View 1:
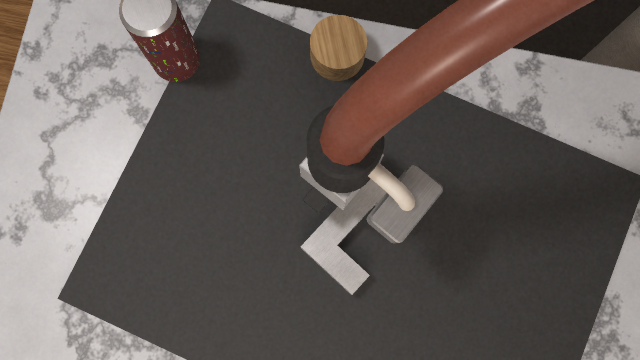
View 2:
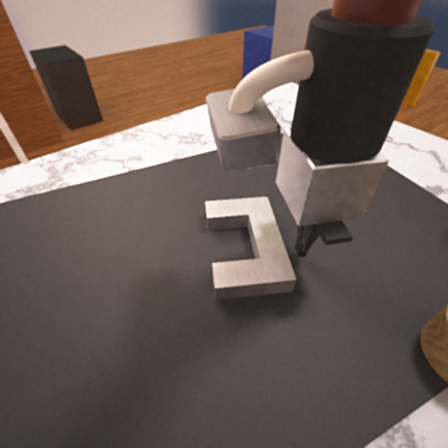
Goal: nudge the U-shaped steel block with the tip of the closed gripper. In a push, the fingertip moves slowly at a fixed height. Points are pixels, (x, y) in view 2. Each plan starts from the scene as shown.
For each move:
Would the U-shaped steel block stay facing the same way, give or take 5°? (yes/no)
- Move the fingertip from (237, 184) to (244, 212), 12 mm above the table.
yes
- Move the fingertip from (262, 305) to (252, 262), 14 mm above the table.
yes
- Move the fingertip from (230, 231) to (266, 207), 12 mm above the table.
no
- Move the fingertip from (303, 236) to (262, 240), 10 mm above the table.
yes
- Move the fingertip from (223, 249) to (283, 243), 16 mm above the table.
no
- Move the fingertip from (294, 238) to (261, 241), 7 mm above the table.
yes
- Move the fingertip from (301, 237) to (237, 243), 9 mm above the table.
yes
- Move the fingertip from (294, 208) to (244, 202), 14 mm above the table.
no
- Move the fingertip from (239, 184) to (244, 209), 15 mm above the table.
yes
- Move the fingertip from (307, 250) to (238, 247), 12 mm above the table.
no
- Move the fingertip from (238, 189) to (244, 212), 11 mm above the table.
yes
